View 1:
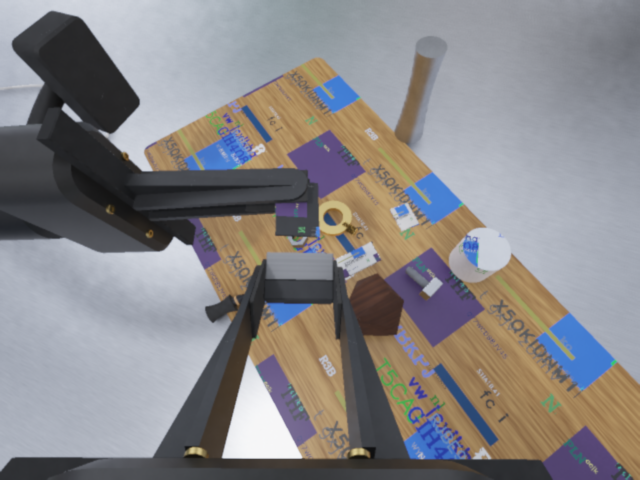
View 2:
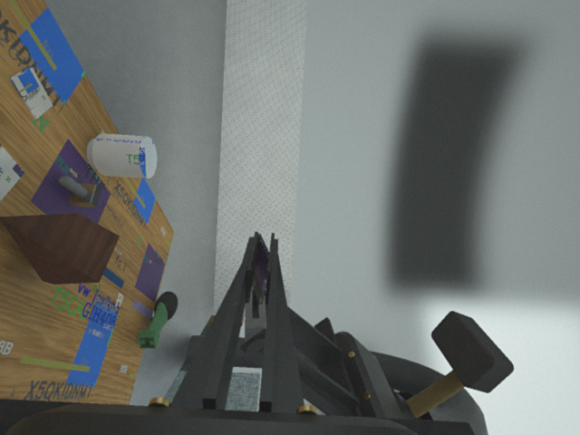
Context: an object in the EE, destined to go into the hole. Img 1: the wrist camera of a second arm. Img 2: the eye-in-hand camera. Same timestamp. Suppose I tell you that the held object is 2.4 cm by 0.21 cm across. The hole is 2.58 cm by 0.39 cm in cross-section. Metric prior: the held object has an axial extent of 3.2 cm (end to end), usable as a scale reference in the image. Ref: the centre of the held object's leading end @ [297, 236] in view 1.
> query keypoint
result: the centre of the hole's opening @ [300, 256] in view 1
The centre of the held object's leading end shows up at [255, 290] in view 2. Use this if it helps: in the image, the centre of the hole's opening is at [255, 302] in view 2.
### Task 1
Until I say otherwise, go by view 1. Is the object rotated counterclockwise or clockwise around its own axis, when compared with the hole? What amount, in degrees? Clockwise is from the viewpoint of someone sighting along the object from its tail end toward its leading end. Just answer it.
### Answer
Counterclockwise, 13 deg
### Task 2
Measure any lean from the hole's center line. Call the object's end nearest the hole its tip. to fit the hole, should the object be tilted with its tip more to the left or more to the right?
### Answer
left
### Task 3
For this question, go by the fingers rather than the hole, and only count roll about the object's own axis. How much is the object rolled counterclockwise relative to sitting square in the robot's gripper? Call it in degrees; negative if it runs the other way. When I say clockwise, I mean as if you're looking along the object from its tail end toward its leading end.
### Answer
19
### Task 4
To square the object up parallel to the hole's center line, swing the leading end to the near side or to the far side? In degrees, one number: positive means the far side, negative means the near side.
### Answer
-6
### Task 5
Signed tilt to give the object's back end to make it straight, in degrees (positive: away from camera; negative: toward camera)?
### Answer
+6°
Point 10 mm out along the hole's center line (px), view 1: [301, 238]
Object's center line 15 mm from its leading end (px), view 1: [297, 210]
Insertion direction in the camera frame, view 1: [-0.01, 0.93, -0.36]
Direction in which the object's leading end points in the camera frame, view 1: [0.03, 0.97, -0.26]
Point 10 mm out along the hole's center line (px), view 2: [256, 289]
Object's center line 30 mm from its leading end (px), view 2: [263, 247]
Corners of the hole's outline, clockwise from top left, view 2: [252, 289], [258, 289], [259, 318], [252, 318]
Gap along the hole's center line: 11.5 mm
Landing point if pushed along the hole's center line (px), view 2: [255, 305]
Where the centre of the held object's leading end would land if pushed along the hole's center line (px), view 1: [296, 256]
